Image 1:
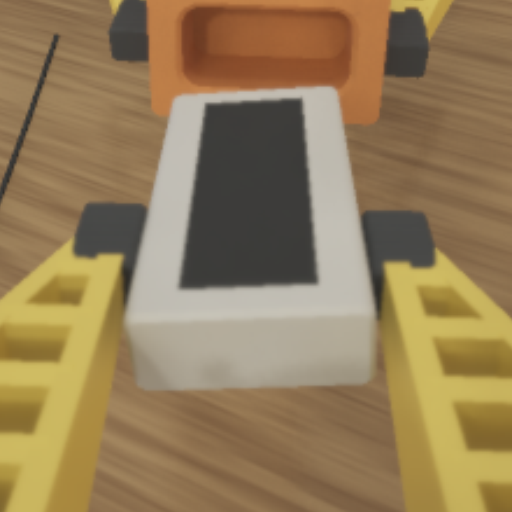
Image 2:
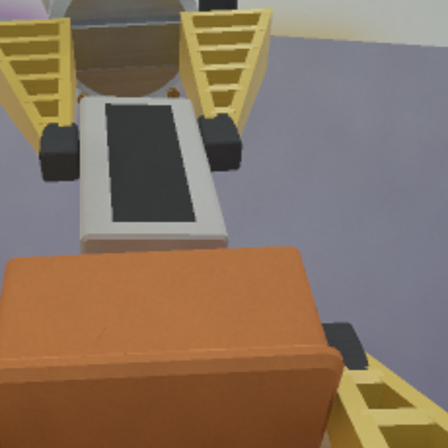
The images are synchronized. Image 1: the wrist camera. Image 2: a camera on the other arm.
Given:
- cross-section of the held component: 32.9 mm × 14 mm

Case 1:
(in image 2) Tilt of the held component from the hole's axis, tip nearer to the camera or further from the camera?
Nearer
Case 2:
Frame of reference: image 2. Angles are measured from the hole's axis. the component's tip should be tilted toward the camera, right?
no
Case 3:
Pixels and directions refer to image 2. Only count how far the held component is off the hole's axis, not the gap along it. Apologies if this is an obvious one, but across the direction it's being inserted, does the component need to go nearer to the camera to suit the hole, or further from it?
nearer
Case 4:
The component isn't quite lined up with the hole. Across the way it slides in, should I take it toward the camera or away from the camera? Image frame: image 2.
toward
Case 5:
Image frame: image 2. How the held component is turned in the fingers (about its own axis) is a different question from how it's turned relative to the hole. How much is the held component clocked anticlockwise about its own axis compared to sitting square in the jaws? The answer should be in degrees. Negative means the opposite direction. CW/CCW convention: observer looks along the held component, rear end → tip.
+5
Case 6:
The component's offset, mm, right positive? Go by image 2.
0.7 mm
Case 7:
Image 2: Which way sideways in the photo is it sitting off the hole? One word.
right
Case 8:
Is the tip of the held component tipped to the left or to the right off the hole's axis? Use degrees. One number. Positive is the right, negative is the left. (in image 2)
+2
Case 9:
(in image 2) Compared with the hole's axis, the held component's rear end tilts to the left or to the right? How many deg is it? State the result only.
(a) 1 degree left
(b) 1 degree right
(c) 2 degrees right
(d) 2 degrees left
d
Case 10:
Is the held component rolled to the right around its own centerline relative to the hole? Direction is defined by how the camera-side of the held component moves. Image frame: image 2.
Yes
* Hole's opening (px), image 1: (265,52)
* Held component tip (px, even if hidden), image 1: (256,119)
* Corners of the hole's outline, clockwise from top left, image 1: (180,7), (355,13), (348,94), (182,88)
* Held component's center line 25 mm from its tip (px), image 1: (254,188)
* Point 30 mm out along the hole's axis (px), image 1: (259,110)
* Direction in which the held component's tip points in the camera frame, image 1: [0.04, -0.48, 0.87]
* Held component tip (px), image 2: (154,260)
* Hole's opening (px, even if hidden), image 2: (154,315)
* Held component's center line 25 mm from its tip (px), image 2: (145,195)
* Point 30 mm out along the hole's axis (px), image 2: (148,215)
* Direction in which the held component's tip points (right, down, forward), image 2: [0.09, 0.66, -0.75]
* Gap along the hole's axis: 21.6 mm
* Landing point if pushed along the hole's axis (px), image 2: (159,335)
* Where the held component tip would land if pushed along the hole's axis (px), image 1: (261,77)
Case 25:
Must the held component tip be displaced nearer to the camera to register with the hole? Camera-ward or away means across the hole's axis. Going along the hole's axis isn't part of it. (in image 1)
Yes
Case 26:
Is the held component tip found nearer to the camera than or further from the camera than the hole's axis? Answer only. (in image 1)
Further
